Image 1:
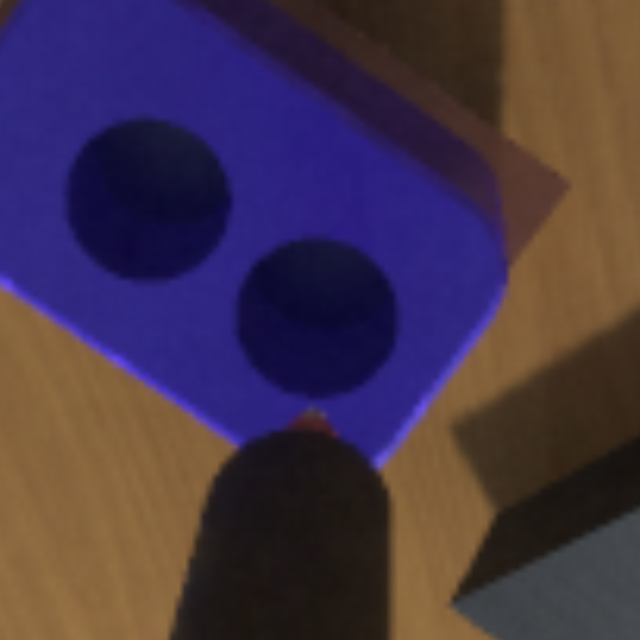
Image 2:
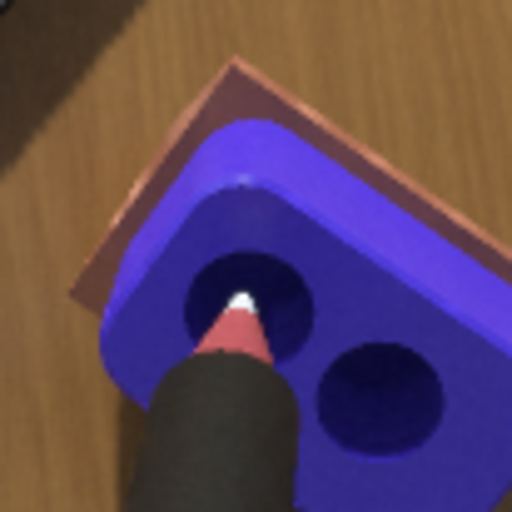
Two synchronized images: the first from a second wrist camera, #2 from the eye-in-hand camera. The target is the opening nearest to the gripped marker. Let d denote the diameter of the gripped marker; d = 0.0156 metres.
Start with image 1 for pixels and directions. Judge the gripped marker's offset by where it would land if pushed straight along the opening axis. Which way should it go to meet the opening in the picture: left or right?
Left

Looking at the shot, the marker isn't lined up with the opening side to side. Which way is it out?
Right

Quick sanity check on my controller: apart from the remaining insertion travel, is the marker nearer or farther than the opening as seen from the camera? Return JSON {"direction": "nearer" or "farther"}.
{"direction": "farther"}

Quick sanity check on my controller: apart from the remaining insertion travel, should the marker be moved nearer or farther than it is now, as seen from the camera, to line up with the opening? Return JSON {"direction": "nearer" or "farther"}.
{"direction": "nearer"}

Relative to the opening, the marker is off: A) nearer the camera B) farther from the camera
B

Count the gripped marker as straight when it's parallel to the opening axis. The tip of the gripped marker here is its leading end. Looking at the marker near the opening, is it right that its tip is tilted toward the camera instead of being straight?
No
